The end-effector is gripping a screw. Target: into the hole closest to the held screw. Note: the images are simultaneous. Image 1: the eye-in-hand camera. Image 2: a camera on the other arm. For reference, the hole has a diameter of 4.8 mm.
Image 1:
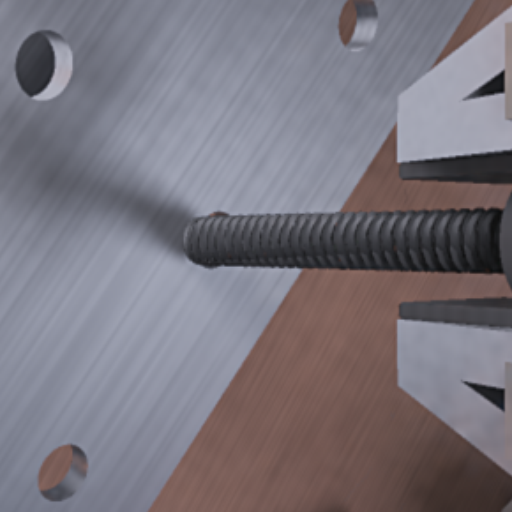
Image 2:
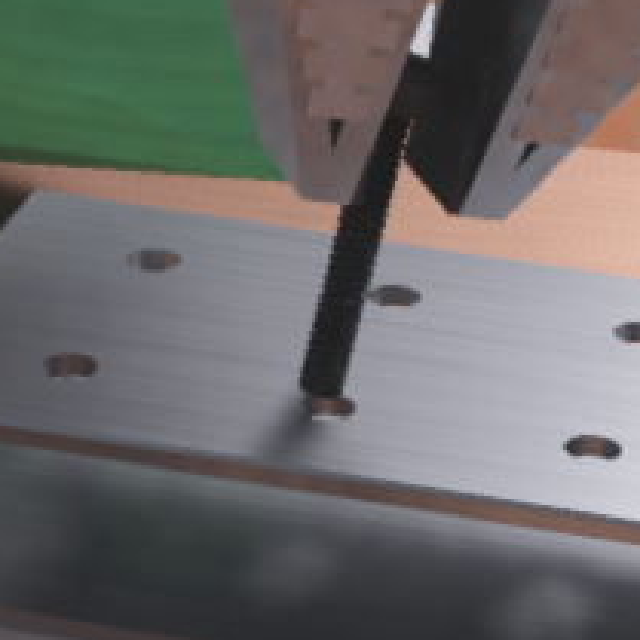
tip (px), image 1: (199, 240)
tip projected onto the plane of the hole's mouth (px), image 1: (194, 239)
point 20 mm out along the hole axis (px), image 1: (449, 305)
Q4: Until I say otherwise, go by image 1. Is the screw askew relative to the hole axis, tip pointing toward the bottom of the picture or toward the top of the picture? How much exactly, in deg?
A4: down, 12 degrees
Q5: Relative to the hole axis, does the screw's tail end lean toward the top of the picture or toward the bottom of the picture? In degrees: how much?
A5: up, 12 degrees
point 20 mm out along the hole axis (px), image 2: (334, 180)
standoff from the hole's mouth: 0 mm
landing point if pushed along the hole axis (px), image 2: (319, 394)
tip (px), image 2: (319, 389)
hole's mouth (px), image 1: (215, 240)
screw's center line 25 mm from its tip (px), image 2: (390, 106)
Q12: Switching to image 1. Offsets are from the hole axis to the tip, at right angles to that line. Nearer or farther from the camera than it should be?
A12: nearer
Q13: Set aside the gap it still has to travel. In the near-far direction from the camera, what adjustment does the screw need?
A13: Move it farther from the camera.
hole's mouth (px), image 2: (327, 407)
